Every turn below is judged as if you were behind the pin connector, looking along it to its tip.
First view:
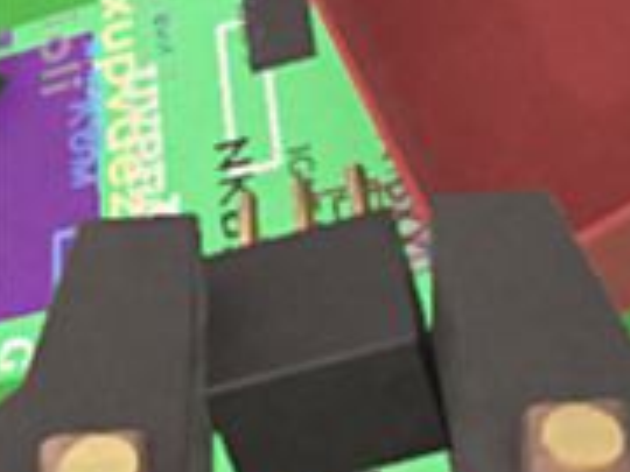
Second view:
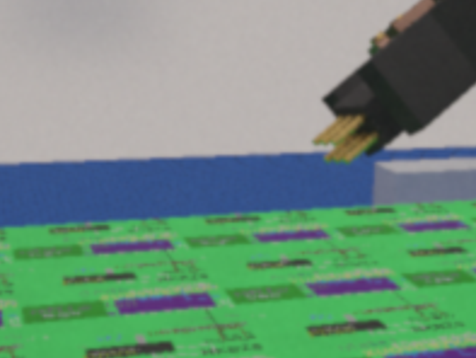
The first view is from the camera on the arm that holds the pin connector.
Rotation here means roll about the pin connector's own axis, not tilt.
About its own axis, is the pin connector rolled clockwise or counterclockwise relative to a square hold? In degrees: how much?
counterclockwise, 13°
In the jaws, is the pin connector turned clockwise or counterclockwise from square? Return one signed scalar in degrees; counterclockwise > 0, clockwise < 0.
+13
